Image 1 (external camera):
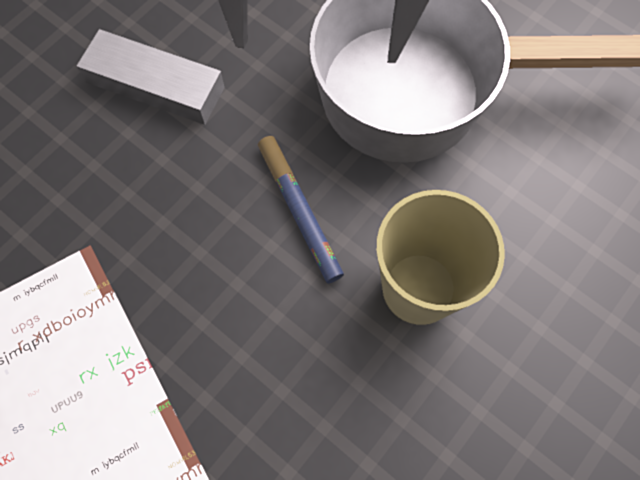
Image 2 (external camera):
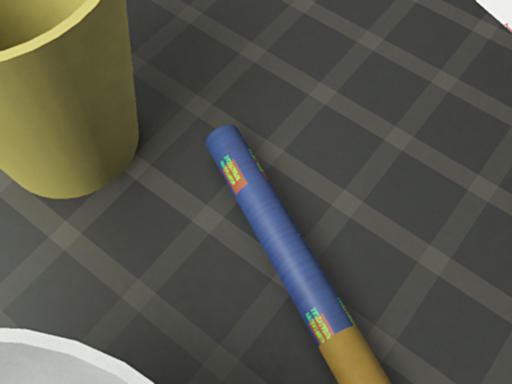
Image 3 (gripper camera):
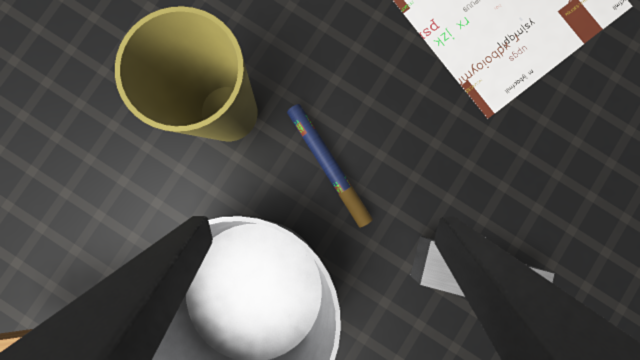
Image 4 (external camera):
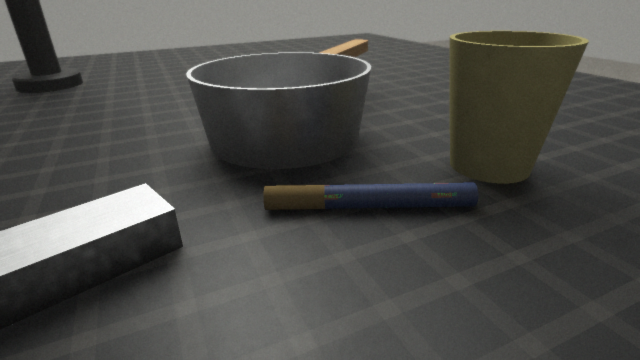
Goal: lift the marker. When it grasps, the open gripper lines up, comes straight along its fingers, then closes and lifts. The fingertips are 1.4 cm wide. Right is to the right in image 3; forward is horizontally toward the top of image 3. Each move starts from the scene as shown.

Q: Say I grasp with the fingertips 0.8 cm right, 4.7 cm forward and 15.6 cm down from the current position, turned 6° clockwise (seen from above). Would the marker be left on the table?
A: Yes

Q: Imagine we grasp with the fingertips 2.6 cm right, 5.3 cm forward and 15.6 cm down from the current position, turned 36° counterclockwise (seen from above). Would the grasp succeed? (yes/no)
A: yes

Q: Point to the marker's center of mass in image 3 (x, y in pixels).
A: (329, 165)

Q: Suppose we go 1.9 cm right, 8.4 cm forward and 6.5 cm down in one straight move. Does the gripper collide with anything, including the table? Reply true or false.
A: false

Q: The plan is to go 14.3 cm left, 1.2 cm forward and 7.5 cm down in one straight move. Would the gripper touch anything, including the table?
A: No.

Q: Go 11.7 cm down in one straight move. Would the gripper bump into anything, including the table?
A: Yes

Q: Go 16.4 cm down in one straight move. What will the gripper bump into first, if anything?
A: The pan

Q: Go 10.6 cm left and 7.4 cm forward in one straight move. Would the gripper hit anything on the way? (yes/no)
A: no
